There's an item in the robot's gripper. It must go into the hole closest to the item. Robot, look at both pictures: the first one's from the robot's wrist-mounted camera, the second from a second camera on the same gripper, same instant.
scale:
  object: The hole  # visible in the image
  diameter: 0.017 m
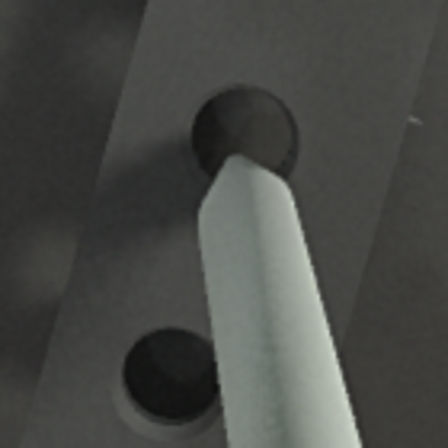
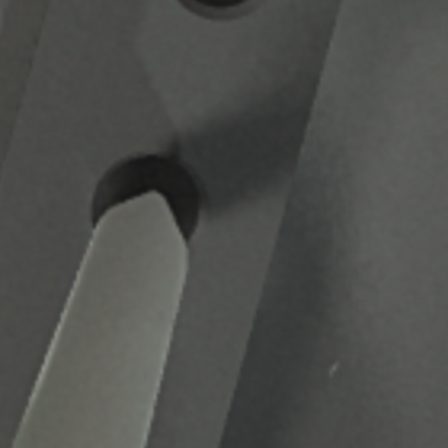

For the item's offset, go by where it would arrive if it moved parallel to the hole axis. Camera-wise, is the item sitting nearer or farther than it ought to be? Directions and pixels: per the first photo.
farther
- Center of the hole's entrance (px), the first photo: (239, 142)
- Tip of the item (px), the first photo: (235, 165)
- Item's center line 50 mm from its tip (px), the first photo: (285, 404)
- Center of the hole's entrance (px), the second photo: (151, 212)
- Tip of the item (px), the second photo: (154, 203)
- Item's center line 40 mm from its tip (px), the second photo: (102, 374)
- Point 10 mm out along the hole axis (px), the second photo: (155, 251)
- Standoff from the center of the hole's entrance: 2 mm
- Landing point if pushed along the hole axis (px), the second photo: (153, 196)
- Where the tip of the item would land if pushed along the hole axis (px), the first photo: (237, 158)
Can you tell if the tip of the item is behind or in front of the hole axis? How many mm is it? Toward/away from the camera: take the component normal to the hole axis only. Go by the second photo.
In front, 3 mm
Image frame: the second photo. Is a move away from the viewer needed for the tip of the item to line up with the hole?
Yes
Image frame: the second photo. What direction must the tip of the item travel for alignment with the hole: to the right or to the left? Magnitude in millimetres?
Left, 1 mm
